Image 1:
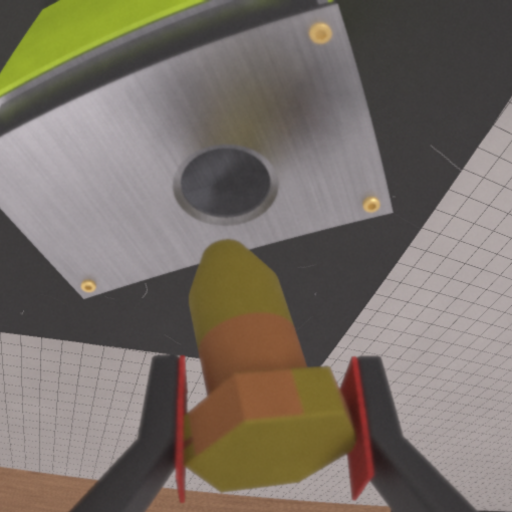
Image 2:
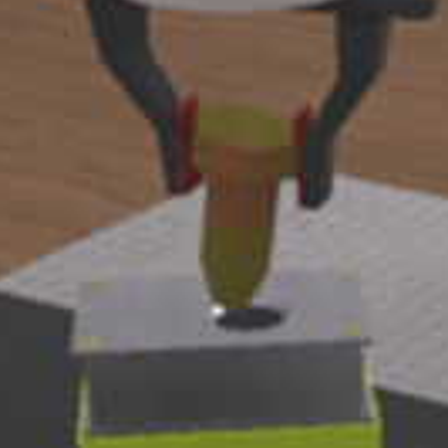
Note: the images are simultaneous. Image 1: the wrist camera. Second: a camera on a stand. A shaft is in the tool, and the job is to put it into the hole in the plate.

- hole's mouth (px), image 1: (225, 187)
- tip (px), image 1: (224, 255)
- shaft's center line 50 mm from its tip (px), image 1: (266, 416)
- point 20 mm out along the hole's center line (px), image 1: (227, 239)
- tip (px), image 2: (230, 302)
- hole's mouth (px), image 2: (249, 315)
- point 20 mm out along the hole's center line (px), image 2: (245, 259)
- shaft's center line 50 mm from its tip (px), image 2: (246, 157)
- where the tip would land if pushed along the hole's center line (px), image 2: (232, 332)
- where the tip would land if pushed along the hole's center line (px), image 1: (223, 229)
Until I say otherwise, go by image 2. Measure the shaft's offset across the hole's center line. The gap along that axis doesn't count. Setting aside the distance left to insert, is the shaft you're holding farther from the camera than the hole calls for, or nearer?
Nearer
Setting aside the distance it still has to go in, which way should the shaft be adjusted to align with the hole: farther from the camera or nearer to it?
Farther
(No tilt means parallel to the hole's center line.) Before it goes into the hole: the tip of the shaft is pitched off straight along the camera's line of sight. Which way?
Away from the lens
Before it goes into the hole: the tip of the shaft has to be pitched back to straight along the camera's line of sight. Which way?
Toward the lens
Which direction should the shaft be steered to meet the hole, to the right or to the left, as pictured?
It should be steered to the right.
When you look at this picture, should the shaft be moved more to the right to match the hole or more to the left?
right
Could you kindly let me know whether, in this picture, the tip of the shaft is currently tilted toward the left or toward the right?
The tip is tilted toward the left.
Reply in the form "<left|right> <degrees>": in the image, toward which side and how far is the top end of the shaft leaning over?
right 10
